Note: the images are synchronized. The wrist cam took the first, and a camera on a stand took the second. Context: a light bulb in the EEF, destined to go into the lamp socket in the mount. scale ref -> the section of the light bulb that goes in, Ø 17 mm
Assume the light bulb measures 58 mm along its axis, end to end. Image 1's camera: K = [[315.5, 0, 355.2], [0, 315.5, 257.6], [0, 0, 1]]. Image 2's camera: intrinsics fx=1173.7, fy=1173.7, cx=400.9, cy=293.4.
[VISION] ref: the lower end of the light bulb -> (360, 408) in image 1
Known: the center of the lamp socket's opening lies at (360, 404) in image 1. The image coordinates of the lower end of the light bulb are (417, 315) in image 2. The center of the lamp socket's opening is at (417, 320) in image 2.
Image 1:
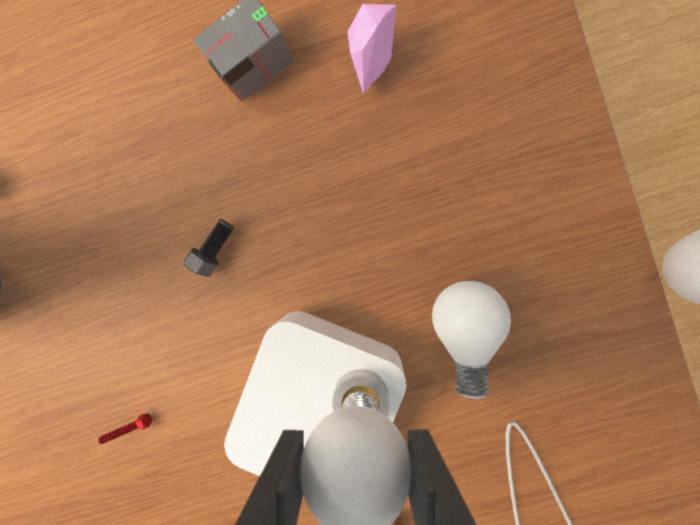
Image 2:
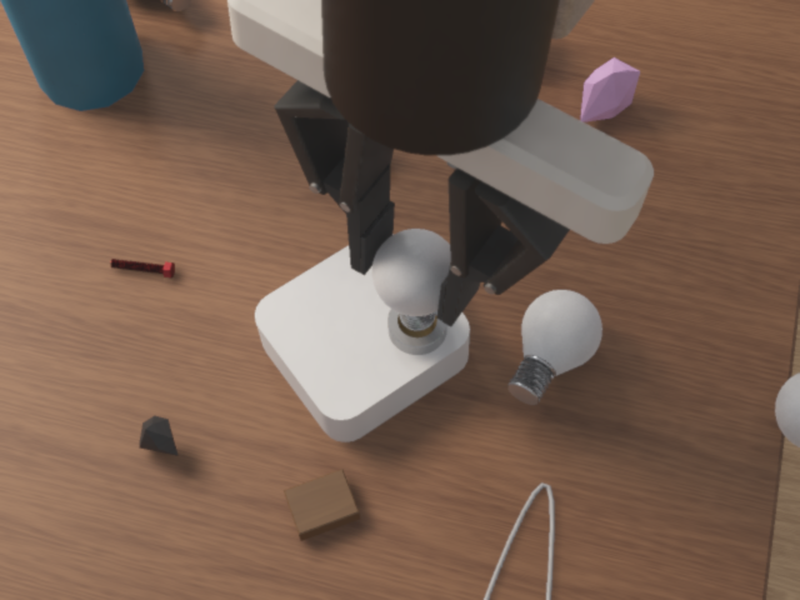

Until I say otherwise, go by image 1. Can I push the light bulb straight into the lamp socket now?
Yes. It's lined up and straight, so push it straight in.

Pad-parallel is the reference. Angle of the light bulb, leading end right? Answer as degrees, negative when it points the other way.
3
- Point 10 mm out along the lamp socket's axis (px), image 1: (359, 415)
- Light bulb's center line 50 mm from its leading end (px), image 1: (353, 491)
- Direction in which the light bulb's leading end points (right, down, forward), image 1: [0.05, -0.04, 1.00]
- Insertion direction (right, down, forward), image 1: [0.05, -0.04, 1.00]
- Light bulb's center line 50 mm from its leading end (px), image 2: (415, 259)
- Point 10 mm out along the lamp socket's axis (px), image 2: (416, 309)
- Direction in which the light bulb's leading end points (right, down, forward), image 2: [0.03, 0.49, 0.87]
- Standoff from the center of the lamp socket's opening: 4.1 mm
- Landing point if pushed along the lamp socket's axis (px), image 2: (417, 319)
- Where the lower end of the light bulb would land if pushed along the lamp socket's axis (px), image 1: (360, 403)
